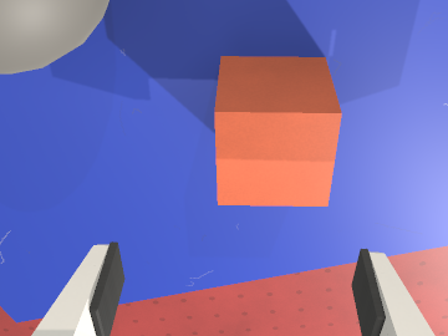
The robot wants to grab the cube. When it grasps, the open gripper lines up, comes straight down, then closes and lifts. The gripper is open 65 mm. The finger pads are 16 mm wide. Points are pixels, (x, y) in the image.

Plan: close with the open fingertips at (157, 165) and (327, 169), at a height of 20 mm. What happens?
It's held firmly, and lifts cleanly.
